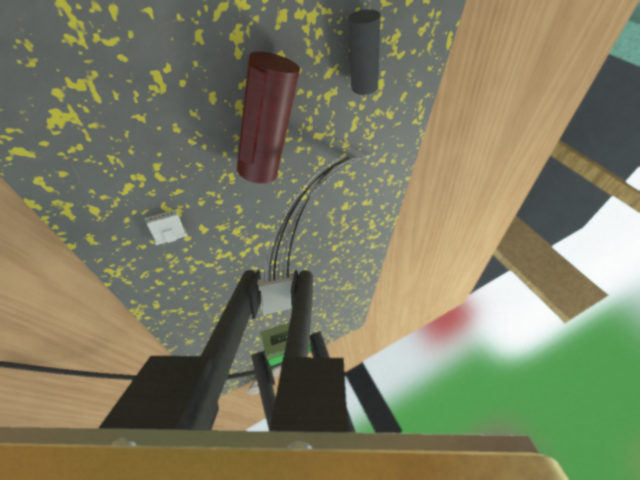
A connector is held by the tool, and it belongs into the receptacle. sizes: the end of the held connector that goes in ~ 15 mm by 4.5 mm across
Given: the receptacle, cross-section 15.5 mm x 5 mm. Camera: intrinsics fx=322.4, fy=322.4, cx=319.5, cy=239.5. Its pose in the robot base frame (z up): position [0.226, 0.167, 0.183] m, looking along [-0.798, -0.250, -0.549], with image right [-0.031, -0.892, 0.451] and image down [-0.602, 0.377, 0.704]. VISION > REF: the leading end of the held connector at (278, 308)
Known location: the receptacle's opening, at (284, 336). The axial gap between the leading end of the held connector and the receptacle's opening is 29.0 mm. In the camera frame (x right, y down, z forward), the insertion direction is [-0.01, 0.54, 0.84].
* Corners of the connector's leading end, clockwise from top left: (261, 309), (292, 301), (295, 308), (263, 315)
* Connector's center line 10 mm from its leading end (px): (277, 291)
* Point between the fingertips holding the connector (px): (278, 284)
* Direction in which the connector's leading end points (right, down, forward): [-0.02, 0.86, 0.51]
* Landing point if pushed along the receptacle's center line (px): (283, 328)

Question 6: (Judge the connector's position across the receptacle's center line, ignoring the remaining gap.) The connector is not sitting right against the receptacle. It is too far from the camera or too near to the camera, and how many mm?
Too far from the camera, by 4 mm.

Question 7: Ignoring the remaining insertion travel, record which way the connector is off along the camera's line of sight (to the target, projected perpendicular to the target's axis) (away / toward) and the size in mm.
Away, 4 mm

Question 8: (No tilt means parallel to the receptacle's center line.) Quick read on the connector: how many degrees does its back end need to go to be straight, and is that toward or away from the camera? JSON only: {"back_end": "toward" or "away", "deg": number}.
{"back_end": "toward", "deg": 25}

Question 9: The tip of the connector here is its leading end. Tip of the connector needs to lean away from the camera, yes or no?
Yes

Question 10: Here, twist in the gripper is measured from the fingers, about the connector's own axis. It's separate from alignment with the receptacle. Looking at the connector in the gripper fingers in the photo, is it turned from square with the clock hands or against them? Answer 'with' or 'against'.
against

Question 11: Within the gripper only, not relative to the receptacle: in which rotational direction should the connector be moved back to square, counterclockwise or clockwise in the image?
Clockwise

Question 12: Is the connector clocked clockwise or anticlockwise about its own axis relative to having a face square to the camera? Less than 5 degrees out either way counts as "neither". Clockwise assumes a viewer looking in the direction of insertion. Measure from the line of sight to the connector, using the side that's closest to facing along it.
Anticlockwise

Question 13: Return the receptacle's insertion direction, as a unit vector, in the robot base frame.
[-1.00, 0.00, -0.09]

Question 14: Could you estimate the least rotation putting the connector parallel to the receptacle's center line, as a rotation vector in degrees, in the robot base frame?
[-1, -23, 13]

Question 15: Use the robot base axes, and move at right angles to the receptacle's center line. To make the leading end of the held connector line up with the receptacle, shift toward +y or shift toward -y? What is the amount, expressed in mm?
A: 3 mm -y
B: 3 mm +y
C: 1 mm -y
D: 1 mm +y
D

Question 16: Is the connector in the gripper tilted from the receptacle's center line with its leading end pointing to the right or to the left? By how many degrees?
9 degrees left

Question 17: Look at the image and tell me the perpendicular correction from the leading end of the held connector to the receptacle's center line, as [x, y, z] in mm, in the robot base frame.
[-0.4, 1.3, 4.2]
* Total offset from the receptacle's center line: 4 mm
